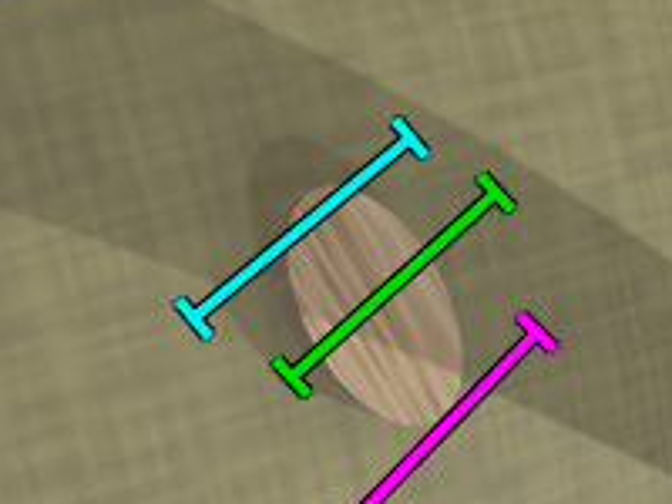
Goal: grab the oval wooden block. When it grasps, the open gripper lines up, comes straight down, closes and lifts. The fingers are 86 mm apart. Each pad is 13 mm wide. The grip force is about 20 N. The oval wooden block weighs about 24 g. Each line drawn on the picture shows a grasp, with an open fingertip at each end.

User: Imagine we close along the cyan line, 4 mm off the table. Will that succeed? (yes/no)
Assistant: yes
